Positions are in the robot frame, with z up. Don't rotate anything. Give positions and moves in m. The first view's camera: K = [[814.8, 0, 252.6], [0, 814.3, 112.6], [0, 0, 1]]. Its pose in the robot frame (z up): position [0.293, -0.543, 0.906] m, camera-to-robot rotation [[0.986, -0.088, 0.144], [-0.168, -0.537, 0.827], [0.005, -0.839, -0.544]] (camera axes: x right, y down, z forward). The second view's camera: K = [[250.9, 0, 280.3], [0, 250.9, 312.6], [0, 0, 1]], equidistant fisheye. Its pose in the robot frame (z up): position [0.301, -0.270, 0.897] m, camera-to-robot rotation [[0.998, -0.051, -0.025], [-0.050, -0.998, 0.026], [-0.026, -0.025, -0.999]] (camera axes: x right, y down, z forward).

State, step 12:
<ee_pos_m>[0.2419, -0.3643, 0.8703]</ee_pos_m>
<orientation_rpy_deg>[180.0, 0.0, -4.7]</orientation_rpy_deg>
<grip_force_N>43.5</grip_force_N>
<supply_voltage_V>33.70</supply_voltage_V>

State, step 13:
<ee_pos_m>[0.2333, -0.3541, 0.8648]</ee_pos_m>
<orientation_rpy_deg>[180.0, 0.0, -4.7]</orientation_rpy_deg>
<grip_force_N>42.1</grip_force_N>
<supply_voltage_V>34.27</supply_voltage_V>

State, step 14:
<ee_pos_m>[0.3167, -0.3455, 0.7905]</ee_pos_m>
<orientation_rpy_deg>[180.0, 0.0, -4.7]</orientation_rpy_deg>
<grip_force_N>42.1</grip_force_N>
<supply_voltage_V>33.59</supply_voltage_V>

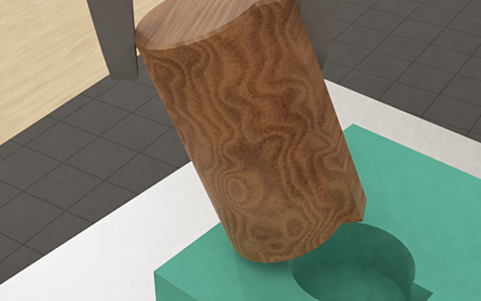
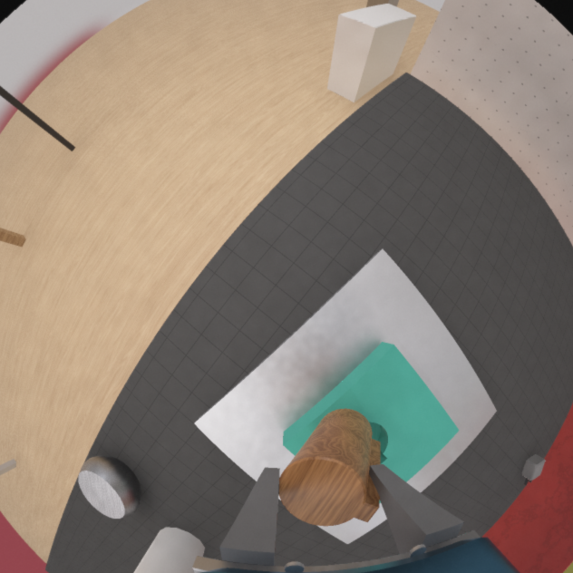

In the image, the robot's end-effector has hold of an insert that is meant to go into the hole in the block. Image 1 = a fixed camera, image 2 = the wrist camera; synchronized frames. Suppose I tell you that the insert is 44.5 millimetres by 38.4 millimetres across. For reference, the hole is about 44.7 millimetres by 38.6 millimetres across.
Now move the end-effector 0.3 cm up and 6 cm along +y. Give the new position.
[0.3167, -0.2855, 0.7935]
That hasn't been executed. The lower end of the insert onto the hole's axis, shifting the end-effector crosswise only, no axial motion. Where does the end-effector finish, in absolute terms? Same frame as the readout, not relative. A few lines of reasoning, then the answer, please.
Now at [0.3167, -0.3455, 0.7905]
Move by [0.0171, -0.0151, 0.0000]
x: 0.3167 + 0.0171 = 0.3338
y: -0.3455 - 0.0151 = -0.3606
z: 0.7905 + 0.0000 = 0.7905
=> [0.3338, -0.3606, 0.7905]
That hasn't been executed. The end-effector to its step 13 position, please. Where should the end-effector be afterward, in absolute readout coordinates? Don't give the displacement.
[0.2333, -0.3541, 0.8648]
